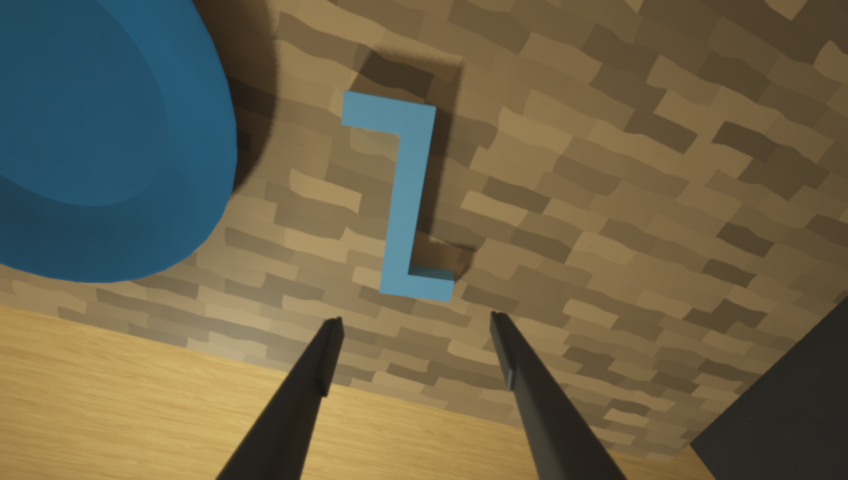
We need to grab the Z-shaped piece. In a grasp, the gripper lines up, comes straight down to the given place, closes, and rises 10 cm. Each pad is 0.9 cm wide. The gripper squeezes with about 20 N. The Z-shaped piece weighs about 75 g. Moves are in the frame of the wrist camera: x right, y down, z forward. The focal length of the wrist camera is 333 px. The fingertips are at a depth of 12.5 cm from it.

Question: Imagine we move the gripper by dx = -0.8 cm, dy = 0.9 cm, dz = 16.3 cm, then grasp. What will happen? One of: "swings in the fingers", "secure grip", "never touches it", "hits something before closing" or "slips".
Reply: hits something before closing
